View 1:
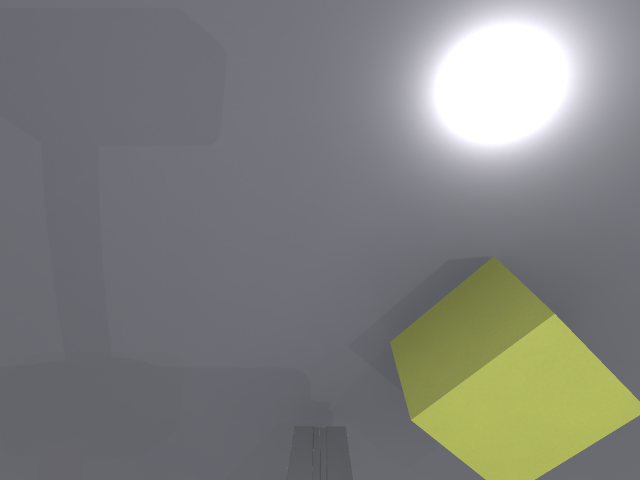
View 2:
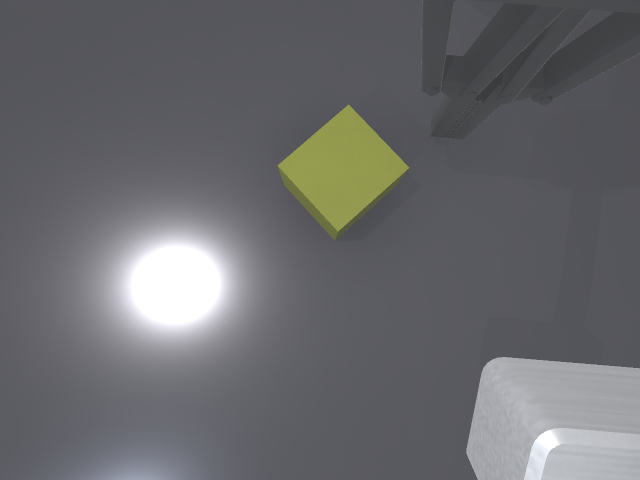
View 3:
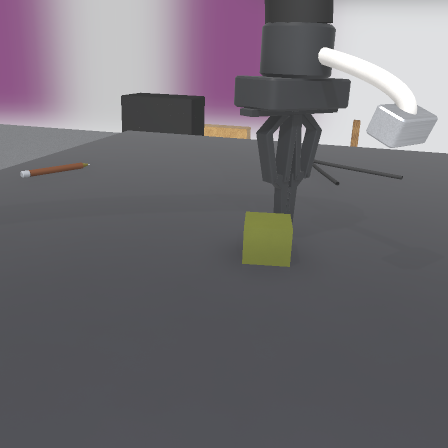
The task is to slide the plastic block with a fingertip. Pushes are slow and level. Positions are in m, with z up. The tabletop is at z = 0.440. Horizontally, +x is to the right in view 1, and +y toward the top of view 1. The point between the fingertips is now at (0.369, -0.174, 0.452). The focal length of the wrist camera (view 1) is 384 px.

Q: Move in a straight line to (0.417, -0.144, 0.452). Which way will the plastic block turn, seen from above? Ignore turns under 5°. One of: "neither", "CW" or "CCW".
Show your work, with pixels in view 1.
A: The push goes from (320, 438) to (474, 369).
In view 1, it goes mostly right.
The center of mass is at (500, 371). Projected to the push's height, it's at (493, 360).
The push's line passes through the center of mass.
Pushing right, through the center of mass, slides it with almost no turn.
Answer: neither
